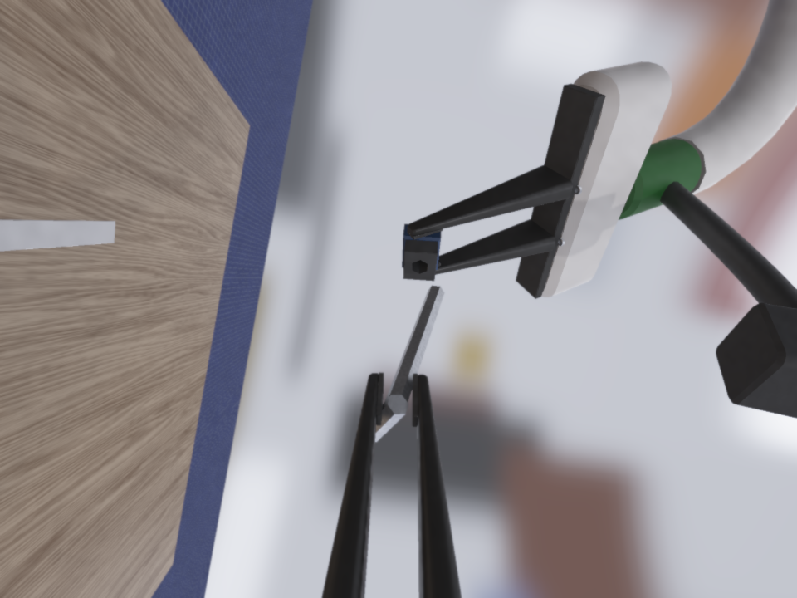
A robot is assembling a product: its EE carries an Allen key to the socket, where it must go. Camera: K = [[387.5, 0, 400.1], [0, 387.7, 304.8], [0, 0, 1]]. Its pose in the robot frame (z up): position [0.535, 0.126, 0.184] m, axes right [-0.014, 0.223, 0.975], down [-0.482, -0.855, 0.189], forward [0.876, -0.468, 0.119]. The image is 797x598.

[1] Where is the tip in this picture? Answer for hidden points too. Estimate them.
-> (436, 291)
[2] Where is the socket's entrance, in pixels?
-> (419, 267)
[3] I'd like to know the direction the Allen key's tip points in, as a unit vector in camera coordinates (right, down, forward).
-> [0.29, -0.64, 0.71]
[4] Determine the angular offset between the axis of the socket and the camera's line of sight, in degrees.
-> 37 degrees
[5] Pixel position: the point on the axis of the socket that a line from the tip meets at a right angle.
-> (418, 290)
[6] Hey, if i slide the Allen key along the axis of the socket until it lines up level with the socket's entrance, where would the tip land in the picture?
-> (436, 267)
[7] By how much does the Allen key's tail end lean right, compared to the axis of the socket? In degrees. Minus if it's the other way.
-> -12
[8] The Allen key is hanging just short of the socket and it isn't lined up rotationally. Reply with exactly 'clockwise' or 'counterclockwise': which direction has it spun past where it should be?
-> clockwise
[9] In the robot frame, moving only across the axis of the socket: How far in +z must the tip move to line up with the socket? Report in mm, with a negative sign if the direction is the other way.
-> -8.0
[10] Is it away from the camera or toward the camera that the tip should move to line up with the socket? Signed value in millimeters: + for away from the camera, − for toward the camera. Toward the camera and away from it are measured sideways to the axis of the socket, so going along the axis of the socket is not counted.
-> +0.1
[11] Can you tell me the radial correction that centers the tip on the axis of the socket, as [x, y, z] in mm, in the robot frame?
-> [0.8, -1.9, -8.0]
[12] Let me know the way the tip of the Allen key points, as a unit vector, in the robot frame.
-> [0.93, 0.28, 0.25]
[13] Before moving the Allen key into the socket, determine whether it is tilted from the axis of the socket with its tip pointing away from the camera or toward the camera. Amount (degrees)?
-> away, 1 degree
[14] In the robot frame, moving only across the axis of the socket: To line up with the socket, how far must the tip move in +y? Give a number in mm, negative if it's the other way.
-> -1.9
